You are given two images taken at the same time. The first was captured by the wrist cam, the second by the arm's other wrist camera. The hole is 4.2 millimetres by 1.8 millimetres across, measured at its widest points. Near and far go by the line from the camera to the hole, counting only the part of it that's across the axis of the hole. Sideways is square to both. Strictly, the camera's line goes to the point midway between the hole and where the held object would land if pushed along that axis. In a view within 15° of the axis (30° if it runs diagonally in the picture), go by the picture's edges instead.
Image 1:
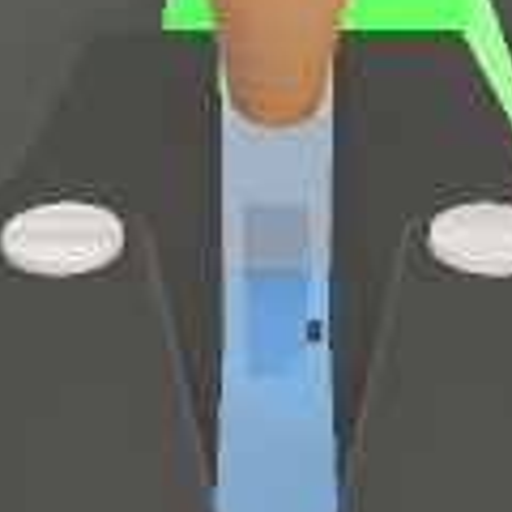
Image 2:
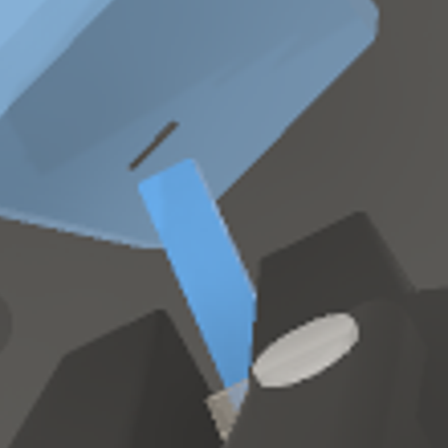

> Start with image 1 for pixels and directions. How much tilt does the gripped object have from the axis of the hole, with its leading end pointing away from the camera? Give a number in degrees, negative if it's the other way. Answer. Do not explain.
10
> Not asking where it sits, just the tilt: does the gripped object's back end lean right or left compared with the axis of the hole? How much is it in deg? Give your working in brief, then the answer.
Leading end at x=276, y=369
30 mm back along its center line: x=276, y=43
If it were straight, that would be at x=72, y=61
The difference has a component of 179.4 px right
At about 20.57 px/mm, that's 179.4 / 20.57 = 8.7 mm
Its back end leans asin(8.7 / 30) = 17° that way, so its leading end points left
Answer: 17 degrees right
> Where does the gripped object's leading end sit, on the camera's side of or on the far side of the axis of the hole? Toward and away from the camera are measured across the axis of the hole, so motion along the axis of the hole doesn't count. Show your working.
Image 1: leading end at x=276, y=369, hole at x=291, y=335
Image 2: leading end at x=166, y=171, hole at x=153, y=145
Let g be the gap along the axis, d the offset away from image 1's camera, and s the offset to the right in image 1
s ≈ -2.0 mm
In image 1 it looks -1.3 mm out along the axis: 0.61 g + 0.79 d + 0.01 s = -1.3
In image 2 it looks 1.6 mm out along the axis: 0.96 g + 0.23 d + 0.15 s = 1.6
Solving: g = 2.9 mm, d = -3.9 mm
Answer: camera's side
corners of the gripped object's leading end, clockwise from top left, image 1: x=247, y=361, x=305, y=361, x=305, y=378, x=247, y=378
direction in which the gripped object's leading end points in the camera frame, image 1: [0.00, 0.60, 0.80]
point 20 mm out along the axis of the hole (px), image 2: x=375, y=376
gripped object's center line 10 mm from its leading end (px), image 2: x=233, y=323
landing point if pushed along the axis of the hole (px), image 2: x=133, y=137
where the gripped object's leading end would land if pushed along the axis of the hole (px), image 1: x=292, y=393
